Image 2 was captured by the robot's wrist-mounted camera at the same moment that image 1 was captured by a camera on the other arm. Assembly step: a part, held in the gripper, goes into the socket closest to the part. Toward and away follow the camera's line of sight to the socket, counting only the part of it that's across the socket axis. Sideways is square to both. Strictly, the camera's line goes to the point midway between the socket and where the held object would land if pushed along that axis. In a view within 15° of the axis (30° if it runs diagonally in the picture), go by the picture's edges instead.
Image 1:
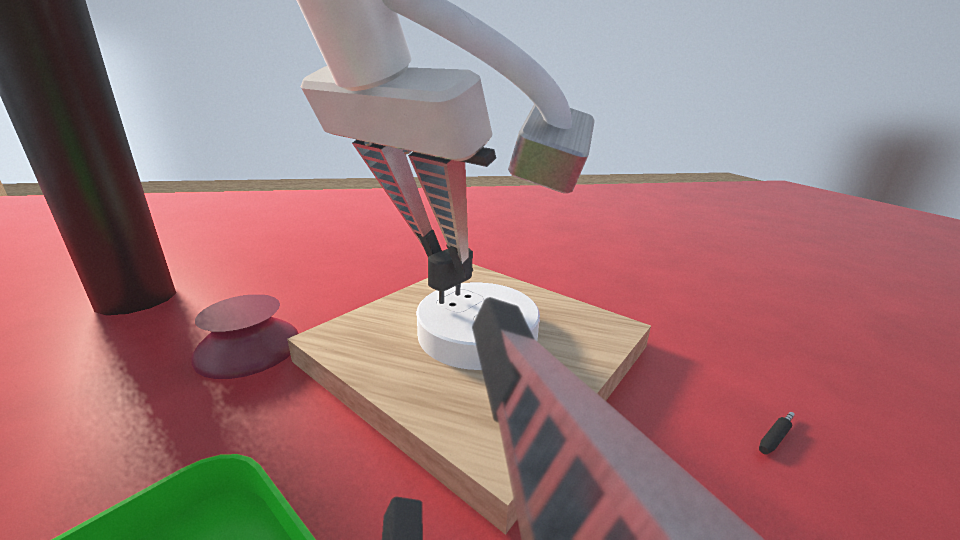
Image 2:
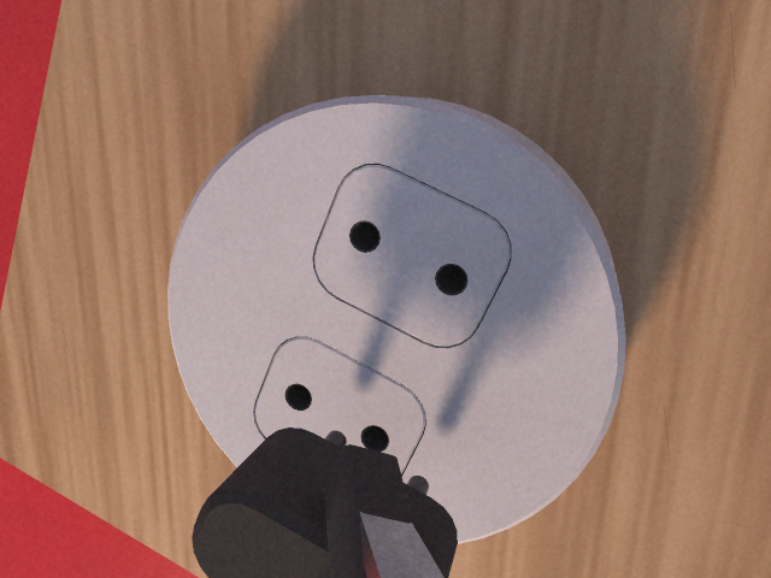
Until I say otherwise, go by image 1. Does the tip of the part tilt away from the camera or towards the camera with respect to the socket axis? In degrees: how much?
1.6° away
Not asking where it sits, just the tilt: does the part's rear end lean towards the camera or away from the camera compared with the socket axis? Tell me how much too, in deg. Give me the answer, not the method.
1.6° towards
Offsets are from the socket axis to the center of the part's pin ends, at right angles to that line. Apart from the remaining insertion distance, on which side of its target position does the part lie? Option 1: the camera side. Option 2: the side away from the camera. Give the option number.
1
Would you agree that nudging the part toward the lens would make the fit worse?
Yes
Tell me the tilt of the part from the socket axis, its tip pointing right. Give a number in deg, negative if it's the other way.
-1.8
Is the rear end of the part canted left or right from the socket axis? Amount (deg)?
1.8° right
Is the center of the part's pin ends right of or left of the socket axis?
Left
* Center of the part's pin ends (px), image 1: (449,298)
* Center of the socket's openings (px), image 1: (460,300)
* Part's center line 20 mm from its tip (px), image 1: (450,276)
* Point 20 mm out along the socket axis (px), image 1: (460,278)
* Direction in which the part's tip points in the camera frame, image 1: [-0.06, 0.90, 0.43]
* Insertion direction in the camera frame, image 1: [-0.02, 0.91, 0.41]
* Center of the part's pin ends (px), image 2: (377,461)
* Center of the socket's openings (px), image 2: (336,417)
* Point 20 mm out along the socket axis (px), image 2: (299,465)
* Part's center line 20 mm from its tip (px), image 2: (346,515)
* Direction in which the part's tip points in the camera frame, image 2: [0.26, -0.23, 0.94]
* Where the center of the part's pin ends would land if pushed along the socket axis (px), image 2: (386,446)
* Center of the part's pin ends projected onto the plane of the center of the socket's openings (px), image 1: (449,305)
